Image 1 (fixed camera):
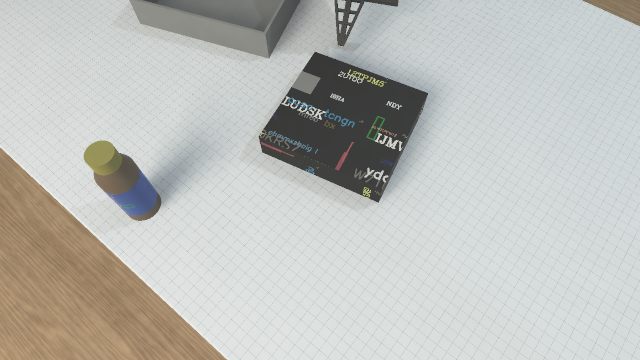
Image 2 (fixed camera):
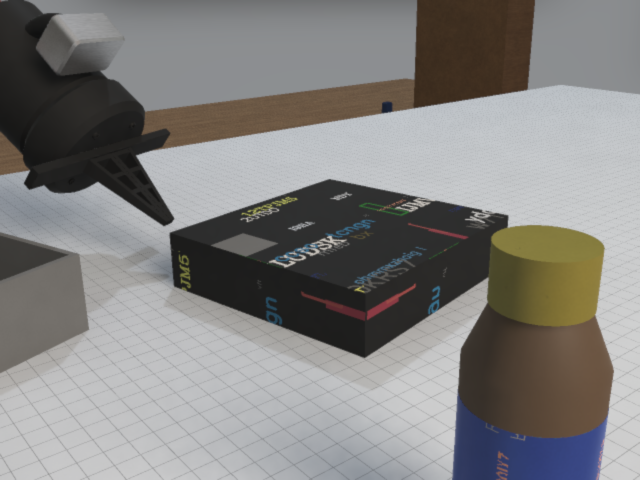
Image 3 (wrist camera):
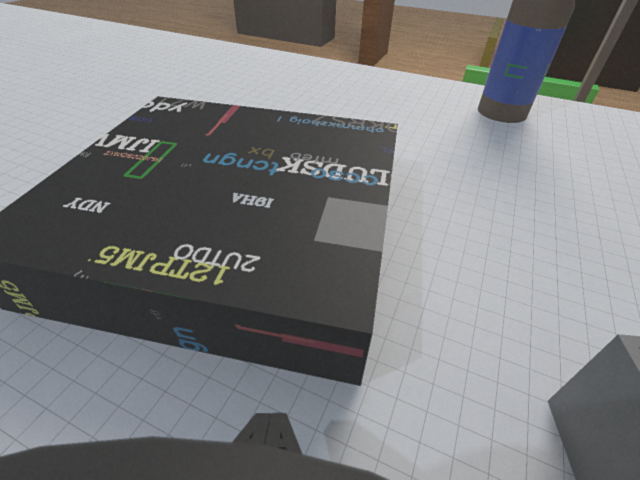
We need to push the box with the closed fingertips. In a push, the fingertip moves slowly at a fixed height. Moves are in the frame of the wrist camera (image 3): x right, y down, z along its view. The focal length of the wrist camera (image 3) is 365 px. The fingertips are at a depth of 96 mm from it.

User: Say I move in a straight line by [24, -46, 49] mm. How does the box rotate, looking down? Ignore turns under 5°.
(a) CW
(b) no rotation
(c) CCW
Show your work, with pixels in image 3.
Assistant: The push goes from [271, 420] to [346, 245].
In image 3, it goes mostly up.
The center of mass is at [231, 201]. Projected to the push's height, it's at [228, 182].
The push's line passes right of the center of mass.
Pushing up, right of the center of mass, turns it counterclockwise.
Answer: c

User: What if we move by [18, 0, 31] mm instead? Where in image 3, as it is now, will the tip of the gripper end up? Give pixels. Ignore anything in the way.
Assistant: [335, 377]

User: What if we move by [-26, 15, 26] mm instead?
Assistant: [203, 426]

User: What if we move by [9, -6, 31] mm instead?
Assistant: [309, 358]

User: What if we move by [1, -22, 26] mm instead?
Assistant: [285, 316]
